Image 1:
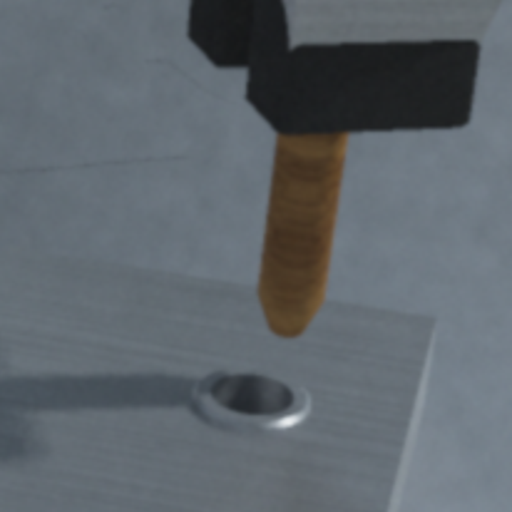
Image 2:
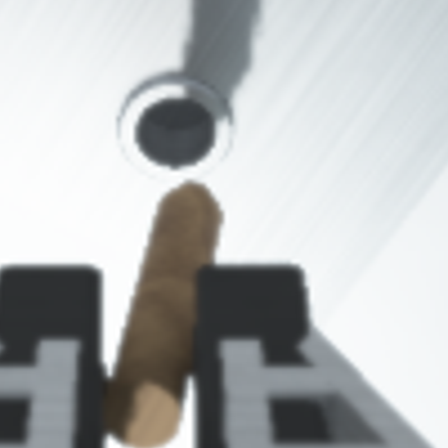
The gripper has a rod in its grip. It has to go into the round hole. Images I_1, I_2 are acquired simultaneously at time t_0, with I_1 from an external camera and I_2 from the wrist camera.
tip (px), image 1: [286, 327]
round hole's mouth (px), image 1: [252, 394]
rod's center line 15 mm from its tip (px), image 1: [305, 186]
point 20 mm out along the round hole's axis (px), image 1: [274, 193]
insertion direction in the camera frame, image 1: [-0.10, 0.89, 0.44]
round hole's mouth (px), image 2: [175, 133]
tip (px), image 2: [194, 196]
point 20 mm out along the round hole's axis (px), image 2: [172, 249]
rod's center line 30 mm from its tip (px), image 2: [148, 385]
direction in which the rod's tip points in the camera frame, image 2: [0.14, -0.43, 0.89]
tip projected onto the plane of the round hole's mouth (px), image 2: [194, 165]
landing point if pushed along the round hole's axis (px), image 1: [280, 382]

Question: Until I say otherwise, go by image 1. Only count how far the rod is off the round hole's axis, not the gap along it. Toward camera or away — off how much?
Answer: 2.9 mm away from the camera.

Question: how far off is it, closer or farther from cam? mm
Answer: farther, 2.9 mm

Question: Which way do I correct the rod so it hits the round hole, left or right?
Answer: left

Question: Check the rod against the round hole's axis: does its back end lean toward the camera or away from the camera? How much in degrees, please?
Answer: toward, 7°

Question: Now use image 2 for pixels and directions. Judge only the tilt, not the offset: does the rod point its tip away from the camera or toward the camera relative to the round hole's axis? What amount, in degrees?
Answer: away, 2°

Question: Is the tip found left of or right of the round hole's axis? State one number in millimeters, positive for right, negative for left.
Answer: +1.8

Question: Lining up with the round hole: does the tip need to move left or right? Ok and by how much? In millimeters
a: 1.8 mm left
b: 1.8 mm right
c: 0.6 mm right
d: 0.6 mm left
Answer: a
